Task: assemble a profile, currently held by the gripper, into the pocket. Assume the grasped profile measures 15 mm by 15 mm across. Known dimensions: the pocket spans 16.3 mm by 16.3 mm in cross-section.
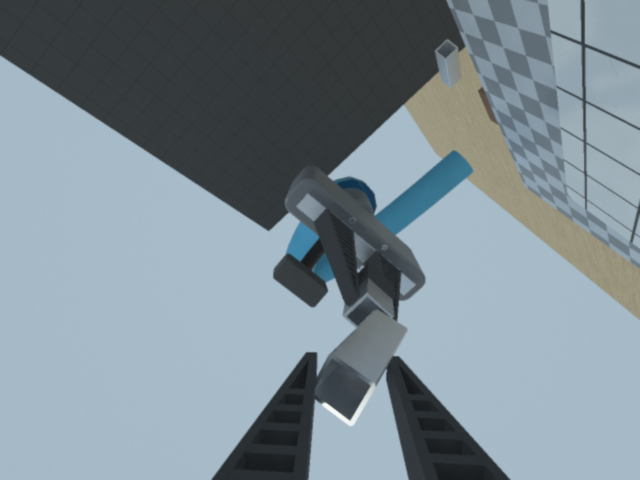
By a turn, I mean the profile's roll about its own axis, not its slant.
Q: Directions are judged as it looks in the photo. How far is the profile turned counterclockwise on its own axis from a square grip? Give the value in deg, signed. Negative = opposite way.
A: -25

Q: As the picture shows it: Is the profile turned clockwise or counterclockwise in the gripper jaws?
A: Clockwise

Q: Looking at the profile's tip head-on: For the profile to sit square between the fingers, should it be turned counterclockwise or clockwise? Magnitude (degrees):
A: 25 degrees clockwise

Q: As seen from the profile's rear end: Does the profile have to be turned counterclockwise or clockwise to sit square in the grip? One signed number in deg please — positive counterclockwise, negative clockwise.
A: +25
